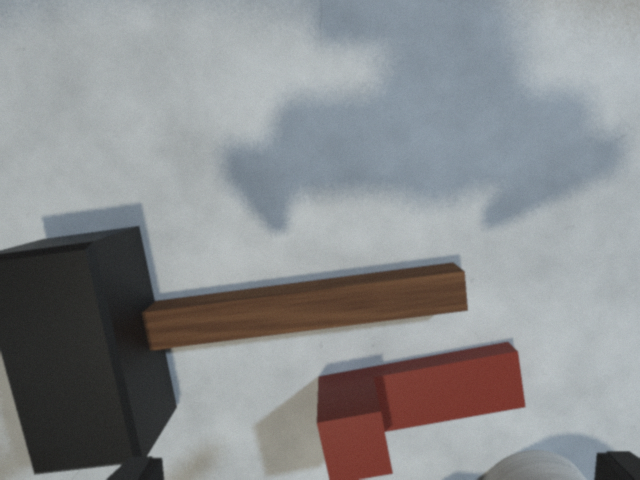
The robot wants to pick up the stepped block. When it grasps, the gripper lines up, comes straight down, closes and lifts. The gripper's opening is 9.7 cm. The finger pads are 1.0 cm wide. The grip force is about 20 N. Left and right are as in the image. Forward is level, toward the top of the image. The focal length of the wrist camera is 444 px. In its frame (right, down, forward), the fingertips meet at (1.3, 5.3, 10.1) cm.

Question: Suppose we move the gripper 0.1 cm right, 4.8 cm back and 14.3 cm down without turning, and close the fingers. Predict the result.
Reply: A finger catches its edge, and pushes it aside.

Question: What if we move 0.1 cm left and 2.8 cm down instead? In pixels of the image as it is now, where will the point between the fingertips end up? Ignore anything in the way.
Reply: (364, 408)

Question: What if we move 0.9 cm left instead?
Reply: (338, 473)
